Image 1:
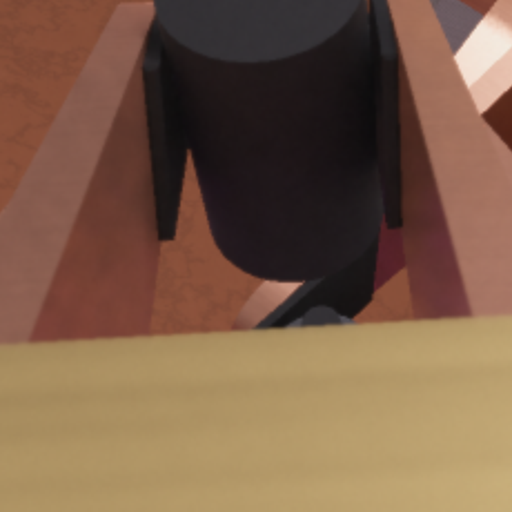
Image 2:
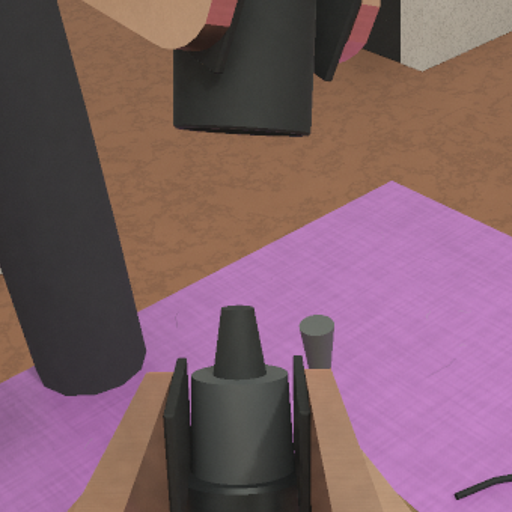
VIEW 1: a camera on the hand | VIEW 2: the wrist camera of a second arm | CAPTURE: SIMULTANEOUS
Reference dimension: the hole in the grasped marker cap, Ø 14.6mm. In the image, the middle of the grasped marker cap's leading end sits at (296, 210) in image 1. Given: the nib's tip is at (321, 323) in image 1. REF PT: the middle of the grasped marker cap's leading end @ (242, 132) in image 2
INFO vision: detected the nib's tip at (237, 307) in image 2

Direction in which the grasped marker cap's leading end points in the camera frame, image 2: [-0.05, 0.96, 0.28]
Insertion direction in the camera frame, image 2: [0.00, 0.95, 0.31]
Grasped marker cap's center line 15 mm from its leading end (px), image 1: (280, 110)
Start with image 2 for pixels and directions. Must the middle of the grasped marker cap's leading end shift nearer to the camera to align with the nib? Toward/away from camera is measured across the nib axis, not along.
Yes
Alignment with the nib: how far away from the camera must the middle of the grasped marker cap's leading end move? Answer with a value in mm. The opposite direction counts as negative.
-1.2
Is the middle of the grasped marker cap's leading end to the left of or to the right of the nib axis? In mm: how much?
1.3 mm right
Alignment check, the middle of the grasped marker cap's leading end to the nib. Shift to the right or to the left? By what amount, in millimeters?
1.3 mm left
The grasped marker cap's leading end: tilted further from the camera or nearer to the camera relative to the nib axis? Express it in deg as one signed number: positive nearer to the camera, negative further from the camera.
1
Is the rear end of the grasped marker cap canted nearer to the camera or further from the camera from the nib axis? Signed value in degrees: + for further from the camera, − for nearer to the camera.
1
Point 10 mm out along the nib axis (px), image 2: (234, 228)
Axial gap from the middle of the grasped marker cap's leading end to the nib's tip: 21.4 mm
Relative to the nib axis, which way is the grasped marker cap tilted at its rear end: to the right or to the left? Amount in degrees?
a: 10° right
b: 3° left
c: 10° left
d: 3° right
d
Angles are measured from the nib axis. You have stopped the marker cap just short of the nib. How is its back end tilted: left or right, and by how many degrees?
Right, 3°
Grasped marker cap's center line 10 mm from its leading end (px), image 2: (244, 44)
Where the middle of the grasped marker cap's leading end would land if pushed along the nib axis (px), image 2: (248, 306)
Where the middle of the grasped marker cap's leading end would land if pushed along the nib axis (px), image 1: (304, 323)
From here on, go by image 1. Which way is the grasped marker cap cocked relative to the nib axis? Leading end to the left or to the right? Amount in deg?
3° right
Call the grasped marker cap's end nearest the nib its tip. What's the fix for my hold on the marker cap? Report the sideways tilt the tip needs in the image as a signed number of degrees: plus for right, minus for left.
-3°
